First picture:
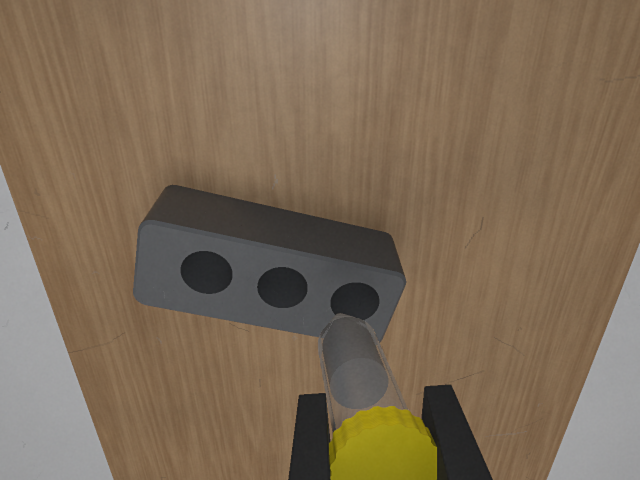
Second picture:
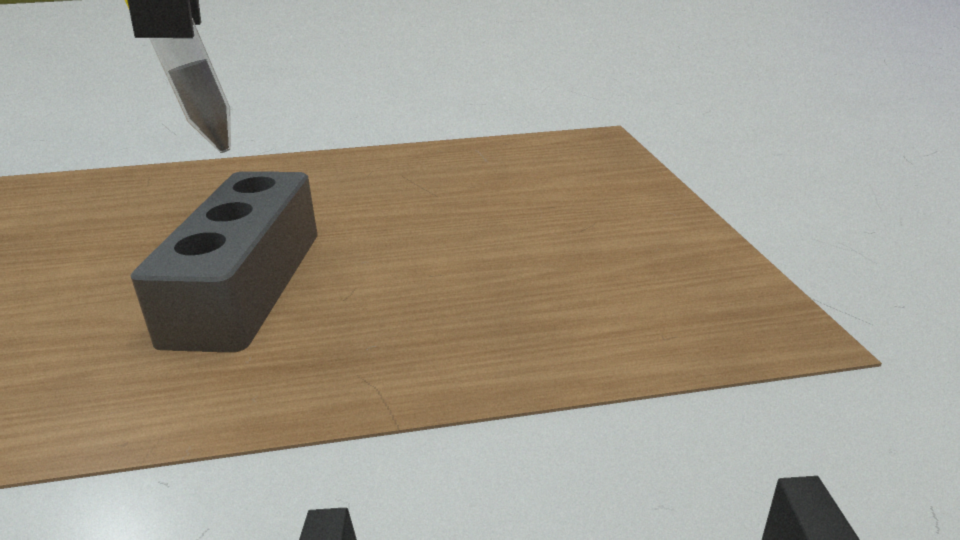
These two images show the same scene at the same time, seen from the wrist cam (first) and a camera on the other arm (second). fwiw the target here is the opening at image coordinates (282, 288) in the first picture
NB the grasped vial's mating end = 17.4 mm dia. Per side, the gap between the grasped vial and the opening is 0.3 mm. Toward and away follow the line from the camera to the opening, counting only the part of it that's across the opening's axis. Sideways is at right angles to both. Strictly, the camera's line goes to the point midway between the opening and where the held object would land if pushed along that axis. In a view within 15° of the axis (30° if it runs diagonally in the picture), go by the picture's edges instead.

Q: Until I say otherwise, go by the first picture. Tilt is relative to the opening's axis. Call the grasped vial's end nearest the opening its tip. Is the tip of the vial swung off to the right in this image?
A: No.
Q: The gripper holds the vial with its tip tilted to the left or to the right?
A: The tip is tilted to the left.
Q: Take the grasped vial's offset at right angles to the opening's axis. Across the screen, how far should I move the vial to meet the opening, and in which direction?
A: 19.3 mm to the left
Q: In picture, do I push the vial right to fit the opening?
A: No
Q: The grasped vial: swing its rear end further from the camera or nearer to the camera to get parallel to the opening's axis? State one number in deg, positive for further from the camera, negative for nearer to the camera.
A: +12
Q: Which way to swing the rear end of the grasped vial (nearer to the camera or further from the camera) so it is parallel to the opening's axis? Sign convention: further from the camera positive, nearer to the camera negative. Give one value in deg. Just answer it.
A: +12
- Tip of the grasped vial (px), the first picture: (339, 319)
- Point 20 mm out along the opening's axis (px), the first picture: (279, 324)
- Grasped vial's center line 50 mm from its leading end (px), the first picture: (371, 423)
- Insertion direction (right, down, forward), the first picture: [-0.02, -0.50, 0.87]
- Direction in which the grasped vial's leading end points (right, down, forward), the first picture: [-0.10, -0.30, 0.95]
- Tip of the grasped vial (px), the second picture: (225, 150)
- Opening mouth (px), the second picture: (229, 211)
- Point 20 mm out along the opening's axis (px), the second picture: (218, 164)
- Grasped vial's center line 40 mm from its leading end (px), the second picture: (181, 53)
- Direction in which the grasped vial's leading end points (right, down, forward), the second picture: [0.25, 0.86, 0.46]
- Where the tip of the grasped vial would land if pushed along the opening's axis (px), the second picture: (234, 192)
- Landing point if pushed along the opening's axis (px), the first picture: (336, 286)
